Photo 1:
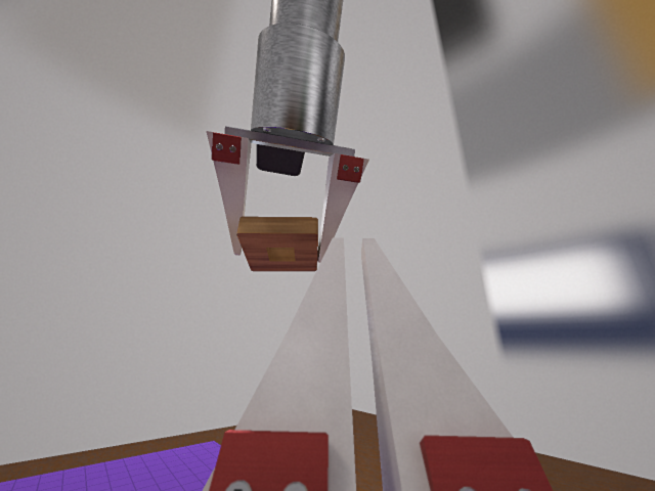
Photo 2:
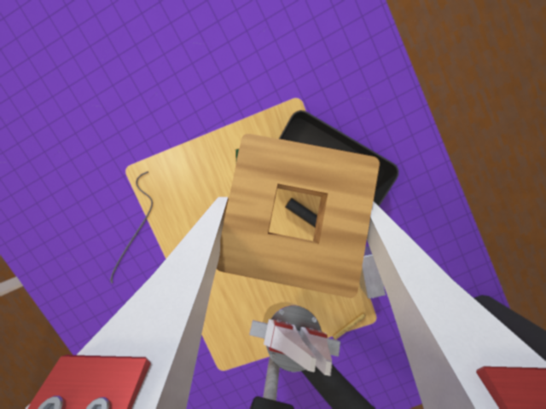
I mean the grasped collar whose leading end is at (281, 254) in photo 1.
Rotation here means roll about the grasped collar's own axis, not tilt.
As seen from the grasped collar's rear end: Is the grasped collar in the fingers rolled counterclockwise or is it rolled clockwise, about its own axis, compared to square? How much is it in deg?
clockwise, 10°

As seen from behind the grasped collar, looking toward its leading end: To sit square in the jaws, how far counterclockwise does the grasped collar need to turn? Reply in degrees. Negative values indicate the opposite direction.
10

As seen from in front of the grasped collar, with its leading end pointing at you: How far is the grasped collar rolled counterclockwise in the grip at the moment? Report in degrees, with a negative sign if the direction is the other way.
10
